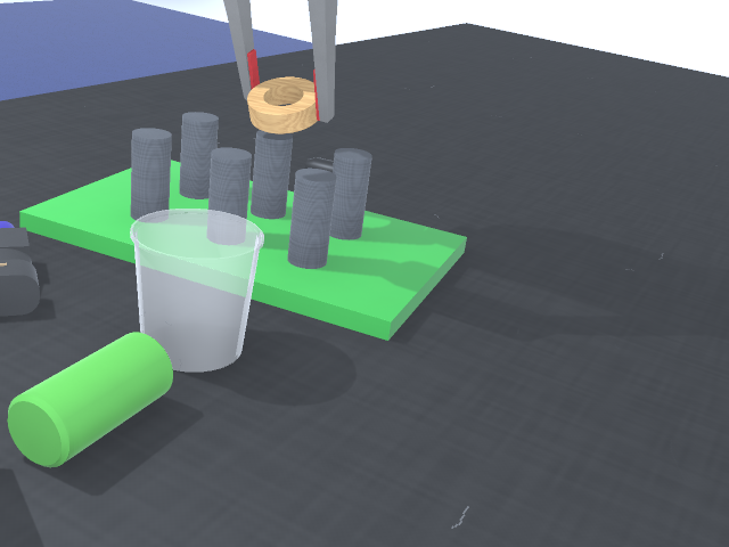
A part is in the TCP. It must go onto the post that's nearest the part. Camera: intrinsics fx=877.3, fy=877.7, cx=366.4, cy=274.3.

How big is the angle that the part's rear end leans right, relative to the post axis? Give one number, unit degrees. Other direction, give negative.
-11
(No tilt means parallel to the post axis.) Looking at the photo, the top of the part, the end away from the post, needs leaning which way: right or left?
right
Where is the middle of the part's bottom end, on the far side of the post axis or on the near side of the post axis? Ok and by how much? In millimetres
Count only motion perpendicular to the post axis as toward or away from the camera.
Unclear from this view: somewhere between 11 mm to the near side and 1 mm to the far side. A closer look or another angle would help.
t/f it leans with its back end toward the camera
true
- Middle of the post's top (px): [274, 134]
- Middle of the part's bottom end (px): [286, 114]
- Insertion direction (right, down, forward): [-0.13, 0.90, 0.41]
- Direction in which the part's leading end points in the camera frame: [0.06, 0.74, 0.67]
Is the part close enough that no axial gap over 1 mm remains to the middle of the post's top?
No
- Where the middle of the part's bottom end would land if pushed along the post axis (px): [283, 138]
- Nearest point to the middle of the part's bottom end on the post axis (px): [276, 111]
